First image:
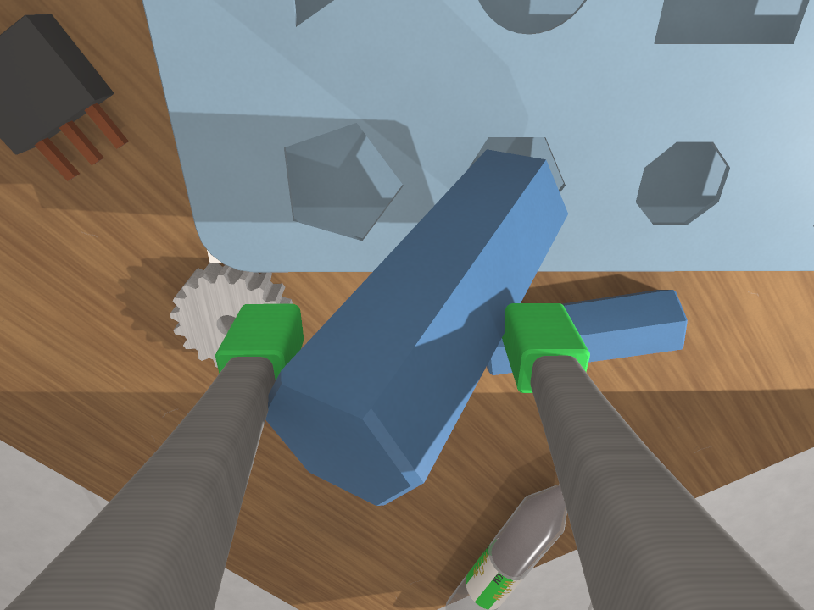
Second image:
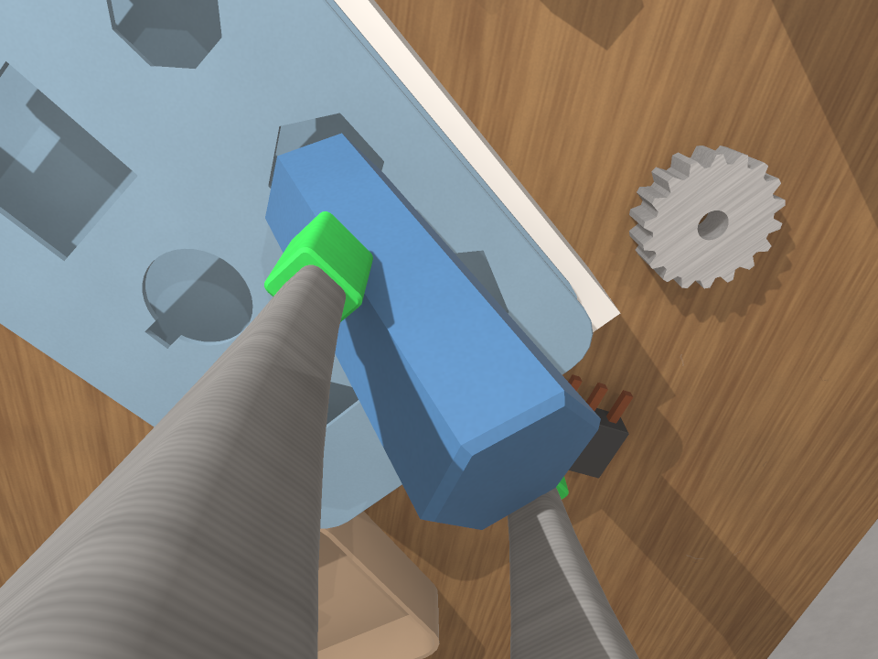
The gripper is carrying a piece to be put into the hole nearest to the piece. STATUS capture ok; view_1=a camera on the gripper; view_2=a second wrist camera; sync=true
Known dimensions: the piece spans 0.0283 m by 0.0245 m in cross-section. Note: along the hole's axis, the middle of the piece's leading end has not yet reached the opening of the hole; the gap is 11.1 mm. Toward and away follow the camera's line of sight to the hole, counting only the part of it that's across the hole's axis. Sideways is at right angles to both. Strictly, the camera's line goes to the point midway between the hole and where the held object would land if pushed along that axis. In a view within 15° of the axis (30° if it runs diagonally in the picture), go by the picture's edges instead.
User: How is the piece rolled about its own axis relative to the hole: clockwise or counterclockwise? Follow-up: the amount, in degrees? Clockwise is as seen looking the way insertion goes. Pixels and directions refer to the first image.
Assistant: 0°
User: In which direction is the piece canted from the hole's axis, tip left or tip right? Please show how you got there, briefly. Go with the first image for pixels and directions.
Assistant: Tip at (512, 199)
50 mm back along its center line: (421, 324)
If it were straight, that would be at (570, 304)
The difference has a component of 141.1 px left
At about 5.81 px/mm, that's 141.1 / 5.81 = 24.3 mm
Its back end leans asin(24.3 / 50) = 29° that way, so its tip points right
Answer: Right
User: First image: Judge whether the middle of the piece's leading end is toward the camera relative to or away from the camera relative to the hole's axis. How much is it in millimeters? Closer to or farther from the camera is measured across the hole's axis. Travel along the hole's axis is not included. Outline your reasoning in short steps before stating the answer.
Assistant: The first image: tip at (512, 199), hole at (511, 185)
The second image: tip at (324, 192), hole at (325, 174)
Let g be the gap along the axis, d the offset away from the first image's camera, and s the offset to the right in the first image
s ≈ -1.6 mm
In the first image it looks 3.0 mm out along the axis: 0.37 g + 0.93 d + 0.01 s = 3.0
In the second image it looks 3.5 mm out along the axis: 0.28 g - 0.88 d + 0.37 s = 3.5
Solving: g = 11.0 mm, d = -1.1 mm
Answer: Toward, 1.1 mm
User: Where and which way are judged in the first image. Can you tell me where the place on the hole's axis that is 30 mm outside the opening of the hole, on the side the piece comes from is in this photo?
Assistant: (537, 229)
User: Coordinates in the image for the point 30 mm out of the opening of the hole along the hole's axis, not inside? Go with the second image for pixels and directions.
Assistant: (301, 210)
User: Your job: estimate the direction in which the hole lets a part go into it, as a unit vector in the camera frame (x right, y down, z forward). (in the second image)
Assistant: [-0.03, -0.49, 0.87]
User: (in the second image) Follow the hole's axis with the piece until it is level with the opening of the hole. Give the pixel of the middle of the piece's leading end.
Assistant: (331, 180)
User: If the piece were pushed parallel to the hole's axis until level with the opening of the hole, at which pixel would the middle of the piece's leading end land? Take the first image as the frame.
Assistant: (504, 185)
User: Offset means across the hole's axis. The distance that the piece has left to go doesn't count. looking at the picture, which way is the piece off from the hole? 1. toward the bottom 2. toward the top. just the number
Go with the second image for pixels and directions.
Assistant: 1
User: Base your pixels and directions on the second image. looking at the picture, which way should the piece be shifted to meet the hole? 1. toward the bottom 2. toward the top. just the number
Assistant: 2
